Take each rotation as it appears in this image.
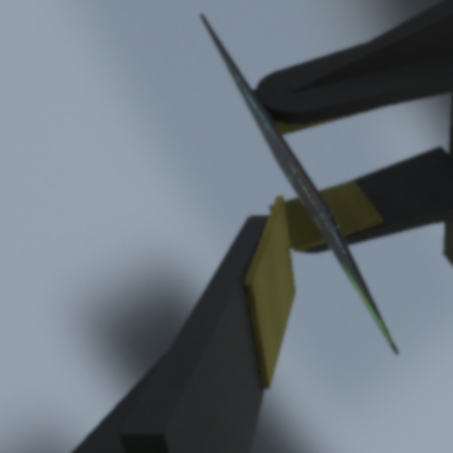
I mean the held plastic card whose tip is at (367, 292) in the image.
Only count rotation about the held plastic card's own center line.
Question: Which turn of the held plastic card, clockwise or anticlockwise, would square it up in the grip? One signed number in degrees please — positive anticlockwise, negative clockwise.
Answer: -15.1

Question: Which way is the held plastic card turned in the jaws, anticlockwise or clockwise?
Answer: Anticlockwise
